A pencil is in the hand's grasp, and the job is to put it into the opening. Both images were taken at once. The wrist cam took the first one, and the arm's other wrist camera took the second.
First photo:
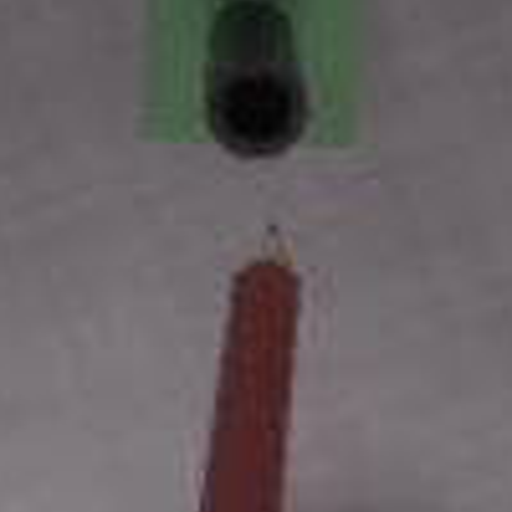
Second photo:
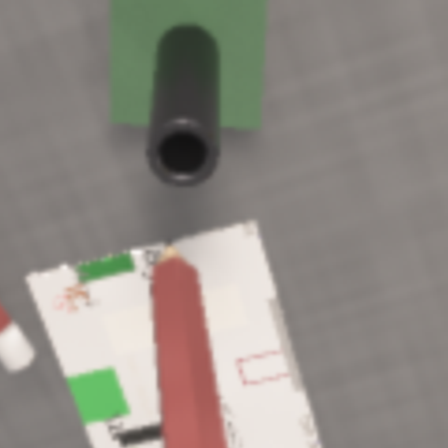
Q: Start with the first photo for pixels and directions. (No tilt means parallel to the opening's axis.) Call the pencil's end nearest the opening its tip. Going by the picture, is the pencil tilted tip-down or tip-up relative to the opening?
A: tip-up
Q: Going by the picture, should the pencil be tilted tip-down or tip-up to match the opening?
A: tip-down
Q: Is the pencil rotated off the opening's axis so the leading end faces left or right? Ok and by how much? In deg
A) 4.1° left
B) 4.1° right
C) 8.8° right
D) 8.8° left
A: B
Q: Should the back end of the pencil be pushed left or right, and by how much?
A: Right, 4.1°
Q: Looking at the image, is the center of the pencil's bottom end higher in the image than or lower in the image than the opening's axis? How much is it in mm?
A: 3.9 mm lower
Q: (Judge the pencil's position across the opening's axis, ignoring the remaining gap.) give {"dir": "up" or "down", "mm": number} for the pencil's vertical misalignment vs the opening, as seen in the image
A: {"dir": "down", "mm": 3.9}
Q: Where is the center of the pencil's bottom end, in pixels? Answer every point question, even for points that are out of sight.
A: (273, 226)
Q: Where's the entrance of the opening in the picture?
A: (256, 110)
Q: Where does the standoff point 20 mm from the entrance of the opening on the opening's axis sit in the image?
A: (259, 147)
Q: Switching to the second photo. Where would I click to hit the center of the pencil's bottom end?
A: (169, 245)
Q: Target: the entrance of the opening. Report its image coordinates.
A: (182, 155)
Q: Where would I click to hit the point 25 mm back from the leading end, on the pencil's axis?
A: (176, 304)
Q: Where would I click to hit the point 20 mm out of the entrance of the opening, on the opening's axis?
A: (180, 207)
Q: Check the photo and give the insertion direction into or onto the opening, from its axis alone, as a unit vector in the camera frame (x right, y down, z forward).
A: [0.00, -0.57, 0.82]
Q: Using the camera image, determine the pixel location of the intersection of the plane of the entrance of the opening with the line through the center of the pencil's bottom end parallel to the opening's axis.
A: (176, 134)
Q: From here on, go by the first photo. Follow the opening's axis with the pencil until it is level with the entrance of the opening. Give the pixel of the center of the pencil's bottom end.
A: (265, 140)
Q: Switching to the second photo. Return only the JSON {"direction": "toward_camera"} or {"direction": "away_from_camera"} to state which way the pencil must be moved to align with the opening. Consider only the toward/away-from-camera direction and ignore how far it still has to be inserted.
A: {"direction": "away_from_camera"}
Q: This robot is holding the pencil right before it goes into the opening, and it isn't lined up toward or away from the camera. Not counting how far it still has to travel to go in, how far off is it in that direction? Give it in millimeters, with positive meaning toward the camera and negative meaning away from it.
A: +3.8 mm
